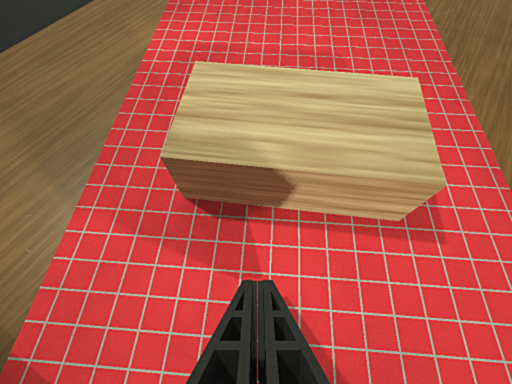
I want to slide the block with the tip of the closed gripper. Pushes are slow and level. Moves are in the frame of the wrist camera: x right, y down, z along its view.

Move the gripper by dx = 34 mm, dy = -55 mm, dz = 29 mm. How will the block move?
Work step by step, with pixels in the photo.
The push goes from [257, 291] to [322, 162].
In the photo, it goes mostly up.
The center of mass is at [295, 140]. Projected to the push's height, it's at [293, 149].
The push's line passes right of the center of mass.
Pushing up, right of the center of mass, turns it counterclockwise.
Answer: It slides, and turns counterclockwise by about 20° (seen from above).

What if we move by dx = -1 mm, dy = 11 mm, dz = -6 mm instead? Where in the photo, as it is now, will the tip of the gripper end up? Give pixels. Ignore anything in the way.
[254, 328]

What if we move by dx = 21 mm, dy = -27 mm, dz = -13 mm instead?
[317, 227]
